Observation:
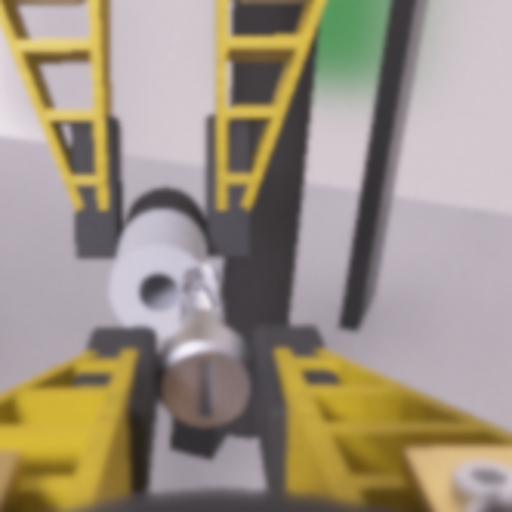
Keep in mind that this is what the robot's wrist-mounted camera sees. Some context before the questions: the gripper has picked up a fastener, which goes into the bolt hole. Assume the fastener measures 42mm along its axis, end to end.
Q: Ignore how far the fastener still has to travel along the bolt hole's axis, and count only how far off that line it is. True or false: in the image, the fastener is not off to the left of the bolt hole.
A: True
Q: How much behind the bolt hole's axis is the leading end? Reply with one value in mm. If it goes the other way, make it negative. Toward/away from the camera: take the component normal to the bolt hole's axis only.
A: -4.1
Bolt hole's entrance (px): (158, 292)
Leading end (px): (200, 280)
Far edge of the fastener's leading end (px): (199, 298)
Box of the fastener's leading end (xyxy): [181, 262, 219, 298]
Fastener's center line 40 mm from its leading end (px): (205, 382)
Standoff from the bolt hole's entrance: 3.0 mm
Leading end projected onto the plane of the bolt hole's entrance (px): (200, 275)
